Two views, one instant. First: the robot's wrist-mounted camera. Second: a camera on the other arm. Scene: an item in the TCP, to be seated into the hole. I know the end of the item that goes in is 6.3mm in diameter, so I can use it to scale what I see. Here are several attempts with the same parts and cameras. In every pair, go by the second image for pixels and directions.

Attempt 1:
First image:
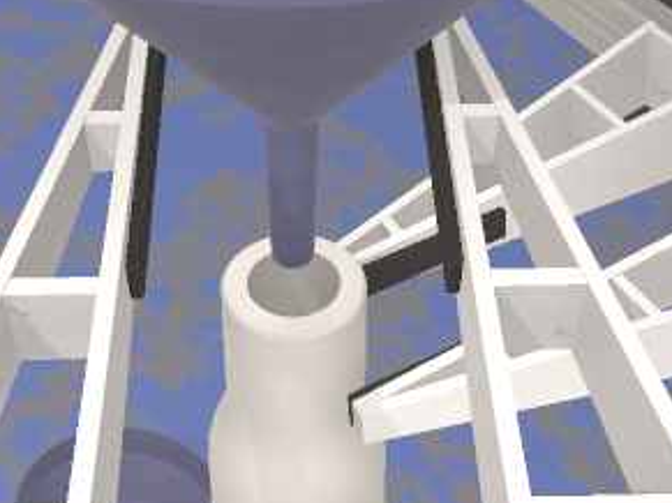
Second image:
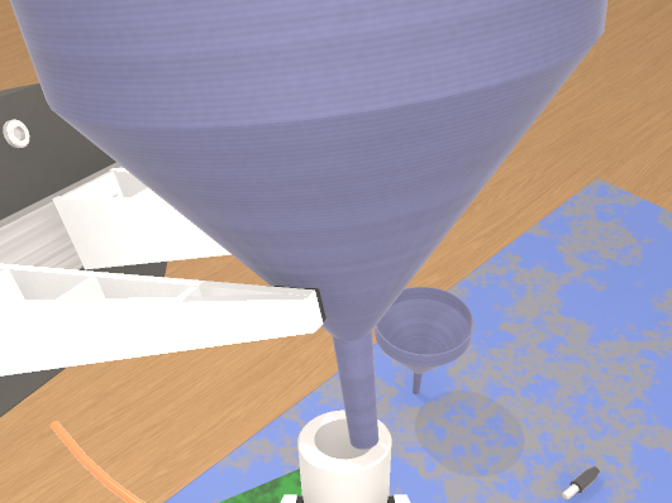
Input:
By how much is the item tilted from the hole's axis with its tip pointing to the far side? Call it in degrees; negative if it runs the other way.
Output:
-2

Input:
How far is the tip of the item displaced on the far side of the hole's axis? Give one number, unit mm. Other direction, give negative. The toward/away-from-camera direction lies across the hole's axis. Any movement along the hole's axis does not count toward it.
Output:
-1.6

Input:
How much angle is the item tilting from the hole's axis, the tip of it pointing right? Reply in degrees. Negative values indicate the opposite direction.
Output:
+5
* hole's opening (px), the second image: [344, 438]
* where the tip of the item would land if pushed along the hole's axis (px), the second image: [364, 444]

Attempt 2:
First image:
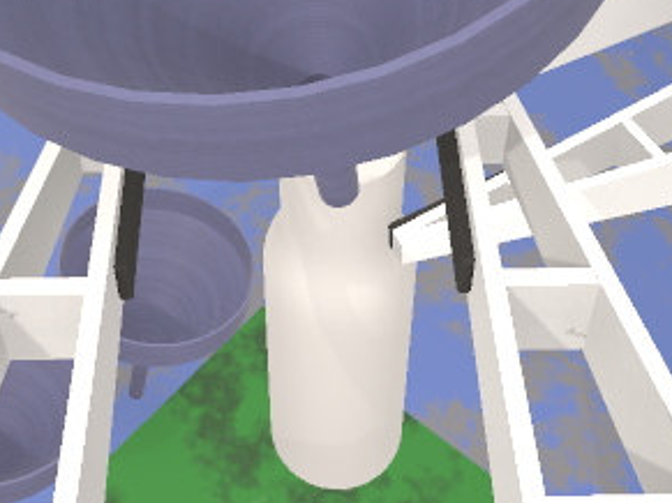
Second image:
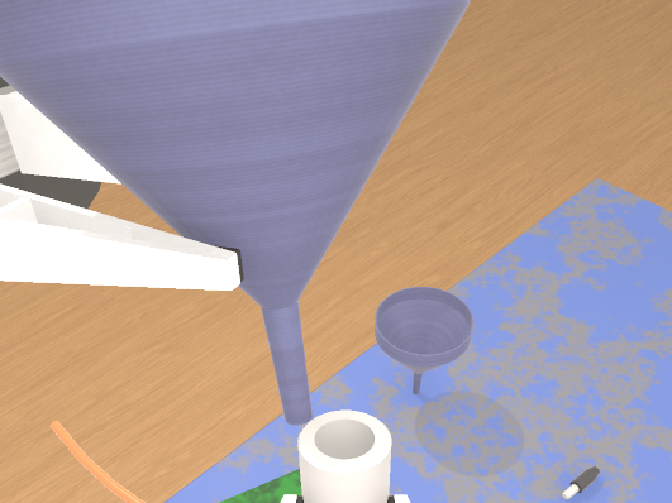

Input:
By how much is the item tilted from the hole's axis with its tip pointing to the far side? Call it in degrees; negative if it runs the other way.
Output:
-11

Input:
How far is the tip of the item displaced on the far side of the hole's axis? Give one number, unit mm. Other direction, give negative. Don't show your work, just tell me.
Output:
+5.5

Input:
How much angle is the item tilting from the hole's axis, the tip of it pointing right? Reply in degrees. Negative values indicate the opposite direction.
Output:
+5
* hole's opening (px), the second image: [344, 438]
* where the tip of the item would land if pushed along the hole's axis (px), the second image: [299, 420]

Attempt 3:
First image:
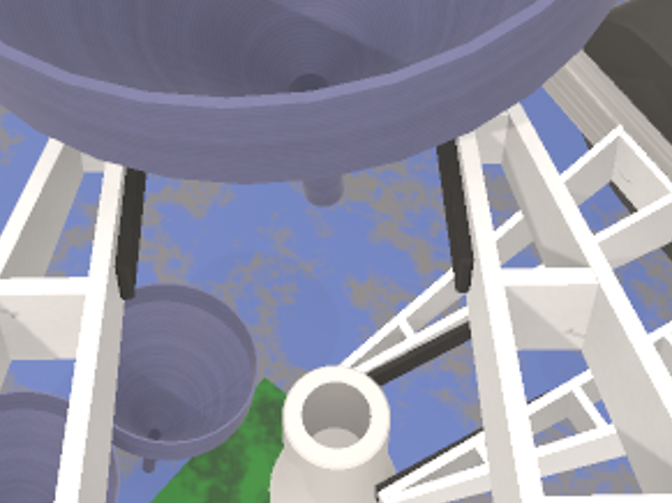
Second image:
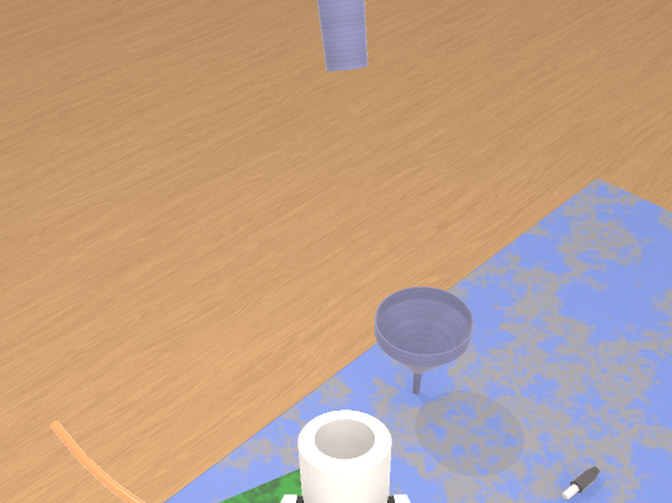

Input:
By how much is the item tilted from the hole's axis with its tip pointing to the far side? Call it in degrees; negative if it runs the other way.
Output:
-8

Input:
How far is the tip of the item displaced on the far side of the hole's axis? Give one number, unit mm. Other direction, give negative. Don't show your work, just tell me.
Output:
+2.0

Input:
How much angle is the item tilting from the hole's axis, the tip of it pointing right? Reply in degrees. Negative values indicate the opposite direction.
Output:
+5
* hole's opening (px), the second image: [344, 438]
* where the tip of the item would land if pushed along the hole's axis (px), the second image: [350, 430]

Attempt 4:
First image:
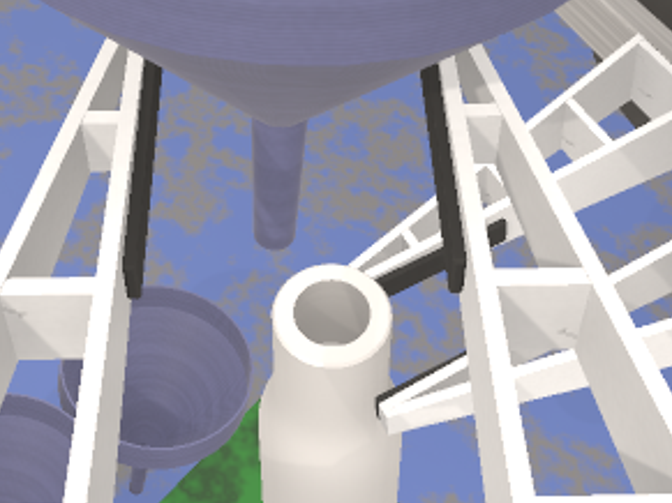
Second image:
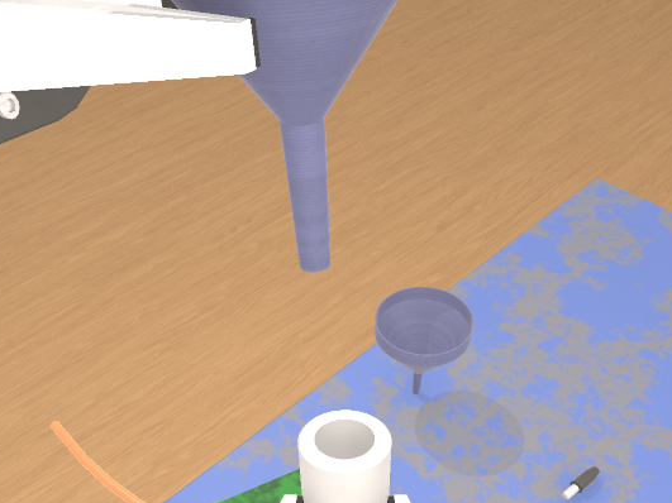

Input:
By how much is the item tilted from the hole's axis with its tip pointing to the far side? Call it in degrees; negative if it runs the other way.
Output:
+2

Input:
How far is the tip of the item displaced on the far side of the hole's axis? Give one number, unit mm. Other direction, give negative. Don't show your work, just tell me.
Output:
+10.4

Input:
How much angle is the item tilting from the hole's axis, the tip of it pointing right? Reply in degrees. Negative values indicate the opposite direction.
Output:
+2
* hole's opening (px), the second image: [344, 438]
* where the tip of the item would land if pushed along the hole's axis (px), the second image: [321, 402]

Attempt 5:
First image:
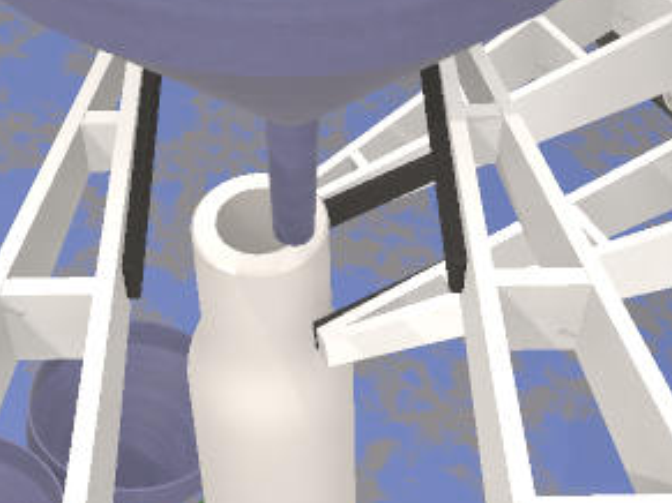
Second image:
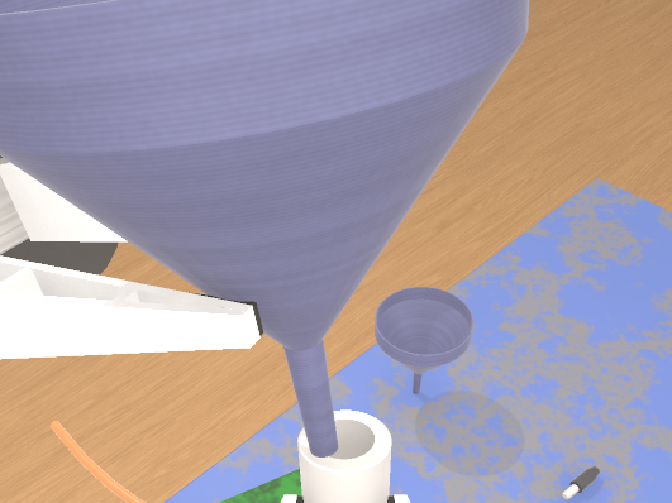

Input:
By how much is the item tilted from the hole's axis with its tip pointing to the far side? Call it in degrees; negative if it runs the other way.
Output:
-2

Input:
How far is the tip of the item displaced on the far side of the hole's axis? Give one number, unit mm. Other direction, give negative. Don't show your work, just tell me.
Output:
-2.8

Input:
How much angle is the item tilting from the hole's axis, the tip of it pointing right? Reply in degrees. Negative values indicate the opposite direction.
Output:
+7
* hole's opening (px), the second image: [344, 438]
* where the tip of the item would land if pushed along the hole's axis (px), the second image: [324, 449]

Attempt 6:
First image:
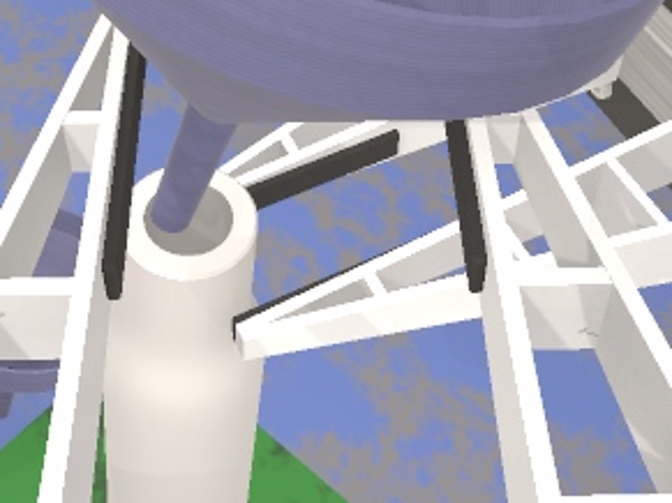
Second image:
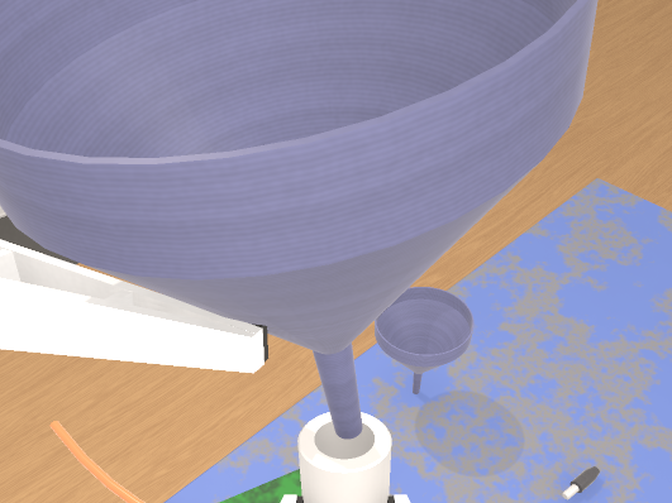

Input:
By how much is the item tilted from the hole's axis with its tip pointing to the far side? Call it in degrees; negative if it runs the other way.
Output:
+11

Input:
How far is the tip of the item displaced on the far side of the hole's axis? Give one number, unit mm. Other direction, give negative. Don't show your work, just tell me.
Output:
+2.0

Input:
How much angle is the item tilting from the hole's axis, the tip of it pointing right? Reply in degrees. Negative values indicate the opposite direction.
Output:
+7
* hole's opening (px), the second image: [344, 438]
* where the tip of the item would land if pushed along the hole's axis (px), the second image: [348, 431]
